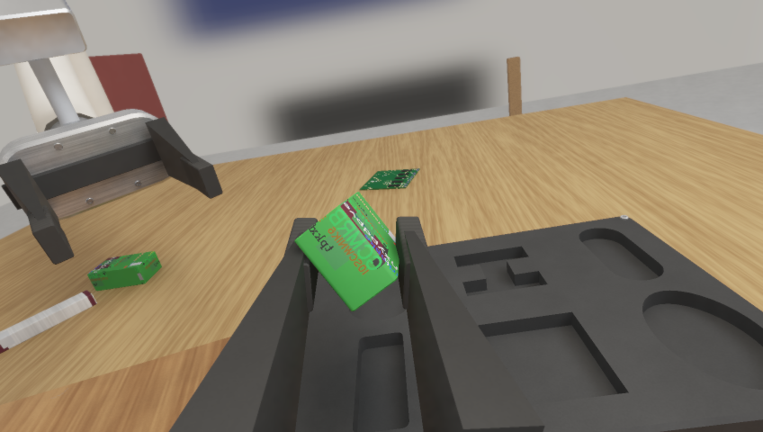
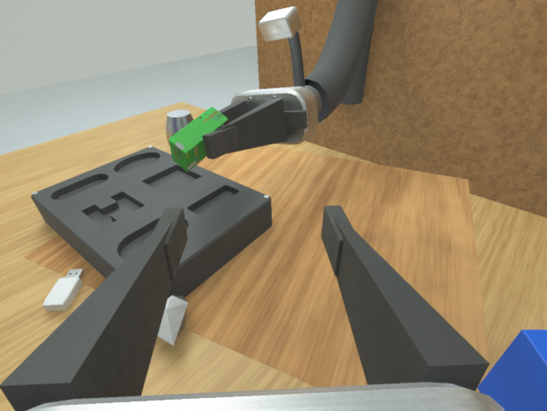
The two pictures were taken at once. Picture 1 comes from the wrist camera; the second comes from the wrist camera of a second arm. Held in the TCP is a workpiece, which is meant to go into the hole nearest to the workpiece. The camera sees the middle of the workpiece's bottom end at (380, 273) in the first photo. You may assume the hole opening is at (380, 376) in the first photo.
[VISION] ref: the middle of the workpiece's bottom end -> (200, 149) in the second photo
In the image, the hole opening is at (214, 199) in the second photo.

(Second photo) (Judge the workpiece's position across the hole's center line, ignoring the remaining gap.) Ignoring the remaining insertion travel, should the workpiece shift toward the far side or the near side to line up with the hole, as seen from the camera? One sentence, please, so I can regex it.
It should shift toward the near side.

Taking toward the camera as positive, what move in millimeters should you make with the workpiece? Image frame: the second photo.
7.6 mm

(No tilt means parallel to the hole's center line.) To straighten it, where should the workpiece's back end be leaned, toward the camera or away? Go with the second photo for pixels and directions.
It should be leaned away from the camera.

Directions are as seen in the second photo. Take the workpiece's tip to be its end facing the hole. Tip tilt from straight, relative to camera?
32.1° away from the camera.

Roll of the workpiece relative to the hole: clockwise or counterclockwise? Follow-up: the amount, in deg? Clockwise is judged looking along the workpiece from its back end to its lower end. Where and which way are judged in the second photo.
counterclockwise, 2.9°

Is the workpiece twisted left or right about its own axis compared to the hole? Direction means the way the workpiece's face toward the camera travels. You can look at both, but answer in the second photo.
right

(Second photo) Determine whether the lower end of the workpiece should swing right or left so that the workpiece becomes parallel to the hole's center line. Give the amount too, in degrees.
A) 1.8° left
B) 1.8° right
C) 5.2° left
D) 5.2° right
D
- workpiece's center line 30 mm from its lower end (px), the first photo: (332, 213)
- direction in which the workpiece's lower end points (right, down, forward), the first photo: [0.62, 0.78, 0.08]
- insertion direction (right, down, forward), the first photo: [0.17, 0.90, 0.40]
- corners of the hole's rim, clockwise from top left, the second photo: (185, 208), (225, 184), (240, 190), (200, 216)
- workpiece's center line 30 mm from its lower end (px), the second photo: (199, 129)
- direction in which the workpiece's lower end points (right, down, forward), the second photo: [-0.20, 0.41, 0.89]
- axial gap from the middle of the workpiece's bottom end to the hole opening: 53.4 mm
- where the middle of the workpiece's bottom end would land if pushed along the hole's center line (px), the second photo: (208, 196)
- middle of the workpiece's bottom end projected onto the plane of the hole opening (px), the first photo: (400, 374)

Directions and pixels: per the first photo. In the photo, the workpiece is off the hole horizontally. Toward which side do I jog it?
The left side

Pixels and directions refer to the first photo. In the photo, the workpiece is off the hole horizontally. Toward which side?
The right side
